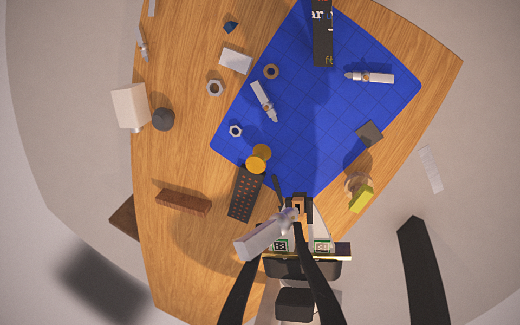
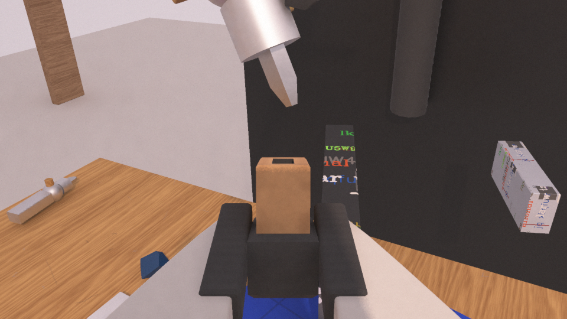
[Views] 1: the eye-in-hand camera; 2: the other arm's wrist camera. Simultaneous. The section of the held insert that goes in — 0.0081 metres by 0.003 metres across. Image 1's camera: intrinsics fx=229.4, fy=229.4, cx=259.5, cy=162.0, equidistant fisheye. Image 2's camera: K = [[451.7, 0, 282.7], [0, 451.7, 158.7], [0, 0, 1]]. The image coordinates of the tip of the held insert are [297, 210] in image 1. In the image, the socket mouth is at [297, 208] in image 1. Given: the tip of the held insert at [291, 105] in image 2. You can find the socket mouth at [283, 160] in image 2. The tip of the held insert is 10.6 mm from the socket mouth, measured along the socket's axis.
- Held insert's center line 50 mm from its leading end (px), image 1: [260, 238]
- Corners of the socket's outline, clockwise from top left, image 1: [294, 203], [299, 203], [299, 213], [295, 213]
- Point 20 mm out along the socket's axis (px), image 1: [294, 217]
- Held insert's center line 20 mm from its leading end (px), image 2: [252, 5]
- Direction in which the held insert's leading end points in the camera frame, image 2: [0.37, 0.92, 0.16]
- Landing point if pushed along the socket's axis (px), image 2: [291, 159]
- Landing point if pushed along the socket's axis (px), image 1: [299, 205]
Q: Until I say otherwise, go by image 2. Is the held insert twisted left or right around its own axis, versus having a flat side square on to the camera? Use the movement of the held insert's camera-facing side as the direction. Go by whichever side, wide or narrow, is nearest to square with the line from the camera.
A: Right
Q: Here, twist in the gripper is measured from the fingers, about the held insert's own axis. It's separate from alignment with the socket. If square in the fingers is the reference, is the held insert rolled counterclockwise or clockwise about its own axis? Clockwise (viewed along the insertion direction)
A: Counterclockwise
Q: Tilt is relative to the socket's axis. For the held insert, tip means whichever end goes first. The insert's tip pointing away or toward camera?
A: away
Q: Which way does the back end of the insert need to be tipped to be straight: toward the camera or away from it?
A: The back end needs to be tipped away from the camera.
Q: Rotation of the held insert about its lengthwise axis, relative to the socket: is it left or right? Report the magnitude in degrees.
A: Right, 19°
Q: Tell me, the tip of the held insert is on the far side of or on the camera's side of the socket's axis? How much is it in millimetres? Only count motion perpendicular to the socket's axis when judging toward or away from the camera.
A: Far side, 2.7 mm
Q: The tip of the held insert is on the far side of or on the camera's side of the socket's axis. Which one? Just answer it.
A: Far side
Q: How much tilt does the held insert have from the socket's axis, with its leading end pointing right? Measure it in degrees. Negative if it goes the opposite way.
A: 22
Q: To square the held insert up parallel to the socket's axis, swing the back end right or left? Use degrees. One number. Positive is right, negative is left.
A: 22
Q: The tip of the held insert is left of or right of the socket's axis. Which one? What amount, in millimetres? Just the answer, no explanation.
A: Right, 1.7 mm
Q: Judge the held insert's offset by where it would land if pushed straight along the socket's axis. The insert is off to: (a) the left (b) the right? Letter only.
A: b
